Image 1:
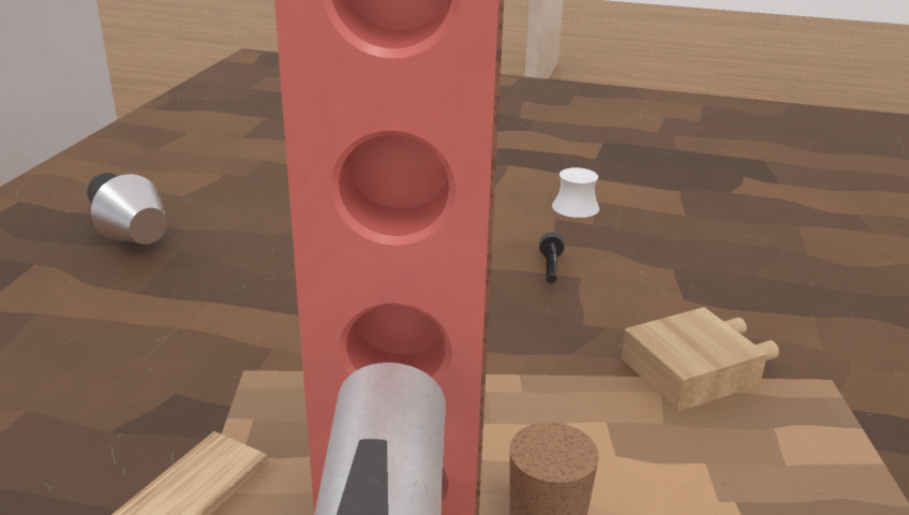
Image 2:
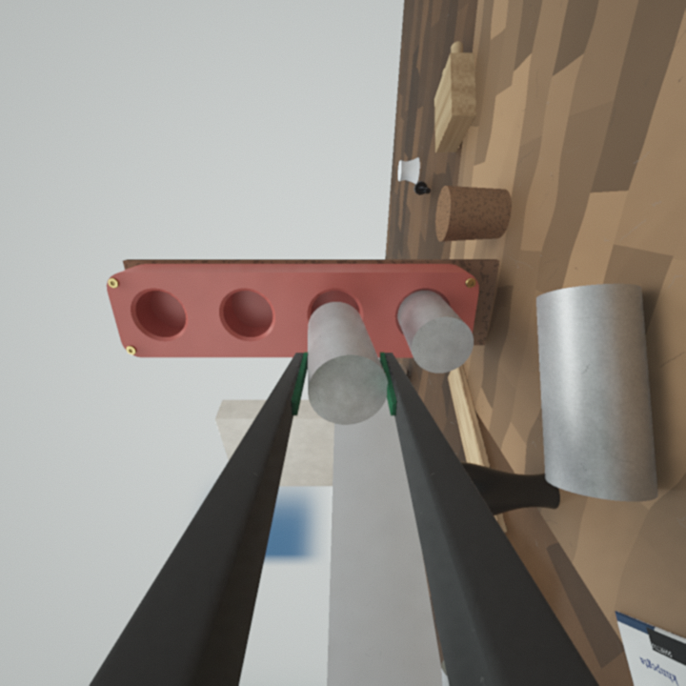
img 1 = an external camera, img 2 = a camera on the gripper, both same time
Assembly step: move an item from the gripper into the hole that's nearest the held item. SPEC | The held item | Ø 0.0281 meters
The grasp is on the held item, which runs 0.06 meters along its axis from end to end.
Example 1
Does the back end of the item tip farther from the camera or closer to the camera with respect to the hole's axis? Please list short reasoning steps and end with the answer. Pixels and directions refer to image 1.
Tip at (391, 403)
10 mm back along its center line: (388, 431)
If it were straight, that would be at (388, 428)
The difference has a component of 2.9 px farther from the camera
At about 3.1 px/mm, that's 2.9 / 3.1 = 0.9 mm
Its back end leans asin(0.9 / 10) = 5° that way, so its tip points closer to the camera
Final answer: Farther
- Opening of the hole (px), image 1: (395, 351)
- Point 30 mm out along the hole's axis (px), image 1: (385, 419)
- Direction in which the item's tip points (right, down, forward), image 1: [0.02, -0.57, 0.82]
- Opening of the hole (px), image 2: (335, 315)
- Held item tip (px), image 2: (335, 328)
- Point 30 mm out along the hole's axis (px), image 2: (333, 335)
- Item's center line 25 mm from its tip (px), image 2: (339, 349)
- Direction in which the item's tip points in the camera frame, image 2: [-0.09, -0.39, 0.92]
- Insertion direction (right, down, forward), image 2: [0.00, -0.39, 0.92]
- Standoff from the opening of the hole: 22.5 mm
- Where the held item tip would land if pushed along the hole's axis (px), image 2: (336, 314)
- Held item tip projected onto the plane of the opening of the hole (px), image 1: (398, 353)
